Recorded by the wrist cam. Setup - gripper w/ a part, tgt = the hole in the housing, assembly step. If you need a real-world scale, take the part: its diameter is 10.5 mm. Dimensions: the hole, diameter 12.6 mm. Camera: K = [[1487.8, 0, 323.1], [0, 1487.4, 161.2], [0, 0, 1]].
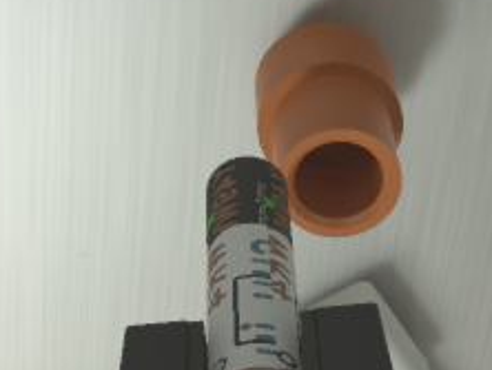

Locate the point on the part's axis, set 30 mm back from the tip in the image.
[254, 330]
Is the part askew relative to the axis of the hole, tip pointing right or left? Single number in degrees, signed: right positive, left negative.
0
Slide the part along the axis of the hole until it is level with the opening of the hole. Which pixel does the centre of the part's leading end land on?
[244, 148]
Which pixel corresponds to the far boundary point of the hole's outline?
[342, 222]
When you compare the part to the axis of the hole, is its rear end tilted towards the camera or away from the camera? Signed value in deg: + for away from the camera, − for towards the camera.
0
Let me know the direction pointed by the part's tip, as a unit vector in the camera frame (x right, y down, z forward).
[-0.07, -0.51, 0.85]
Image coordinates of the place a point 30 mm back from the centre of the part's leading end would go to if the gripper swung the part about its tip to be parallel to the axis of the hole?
[253, 329]
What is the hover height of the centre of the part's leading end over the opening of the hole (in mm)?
10.5 mm
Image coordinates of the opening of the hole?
[339, 184]
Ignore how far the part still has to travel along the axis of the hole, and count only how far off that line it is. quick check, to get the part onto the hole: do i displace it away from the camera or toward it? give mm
away from the camera, 7.3 mm
